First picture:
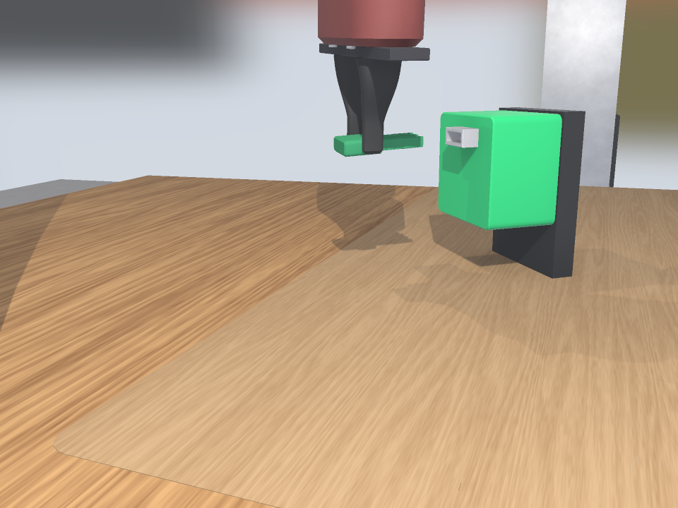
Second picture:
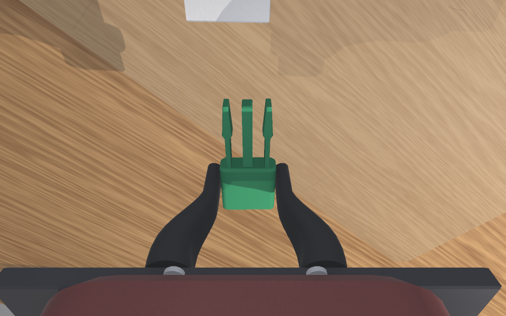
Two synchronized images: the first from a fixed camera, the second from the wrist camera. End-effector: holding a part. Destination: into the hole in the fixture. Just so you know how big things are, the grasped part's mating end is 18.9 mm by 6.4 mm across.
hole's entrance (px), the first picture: [453, 137]
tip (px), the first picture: [417, 139]
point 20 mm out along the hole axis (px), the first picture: [424, 138]
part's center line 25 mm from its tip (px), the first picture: [379, 142]
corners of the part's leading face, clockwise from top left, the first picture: [411, 132], [423, 136], [423, 146], [411, 142]
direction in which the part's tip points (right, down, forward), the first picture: [0.95, -0.13, 0.27]
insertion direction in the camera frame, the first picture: [0.96, -0.09, 0.28]
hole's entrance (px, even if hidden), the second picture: [230, 18]
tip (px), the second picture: [247, 102]
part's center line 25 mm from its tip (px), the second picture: [247, 158]
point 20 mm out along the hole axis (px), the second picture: [232, 82]
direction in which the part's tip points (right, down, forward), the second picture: [0.00, -0.80, -0.60]
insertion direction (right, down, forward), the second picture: [0.00, -0.82, -0.57]
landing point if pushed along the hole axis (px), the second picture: [246, 19]
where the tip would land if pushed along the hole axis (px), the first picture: [457, 137]
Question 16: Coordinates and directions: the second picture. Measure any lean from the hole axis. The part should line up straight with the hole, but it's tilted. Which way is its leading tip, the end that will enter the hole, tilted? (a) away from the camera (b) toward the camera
b
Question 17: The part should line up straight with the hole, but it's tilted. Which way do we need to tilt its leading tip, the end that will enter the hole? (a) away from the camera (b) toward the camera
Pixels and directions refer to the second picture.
a
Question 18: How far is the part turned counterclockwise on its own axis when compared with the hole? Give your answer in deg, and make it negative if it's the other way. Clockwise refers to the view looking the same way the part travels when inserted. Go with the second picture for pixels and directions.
-4
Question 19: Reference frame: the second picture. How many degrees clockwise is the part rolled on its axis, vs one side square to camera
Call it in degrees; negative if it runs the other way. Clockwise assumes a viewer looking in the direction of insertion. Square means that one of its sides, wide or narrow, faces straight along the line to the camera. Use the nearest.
-1
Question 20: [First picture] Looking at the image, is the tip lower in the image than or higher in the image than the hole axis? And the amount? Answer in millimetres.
0.5 mm lower
